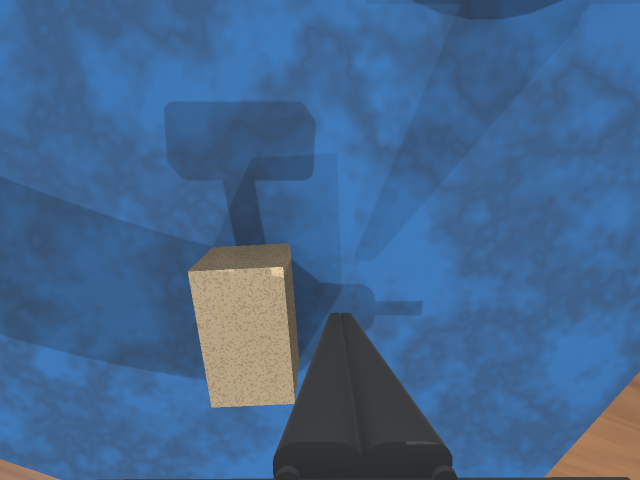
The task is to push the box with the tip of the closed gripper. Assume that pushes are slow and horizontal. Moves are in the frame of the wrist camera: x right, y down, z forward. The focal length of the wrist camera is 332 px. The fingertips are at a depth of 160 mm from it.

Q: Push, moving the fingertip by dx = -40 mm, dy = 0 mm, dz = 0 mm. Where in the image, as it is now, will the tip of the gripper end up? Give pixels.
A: [258, 315]

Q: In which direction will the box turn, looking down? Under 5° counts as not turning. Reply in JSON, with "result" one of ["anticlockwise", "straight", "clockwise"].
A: {"result": "anticlockwise"}

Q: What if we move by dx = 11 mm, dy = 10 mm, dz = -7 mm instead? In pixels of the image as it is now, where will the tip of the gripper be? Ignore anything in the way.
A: [364, 340]
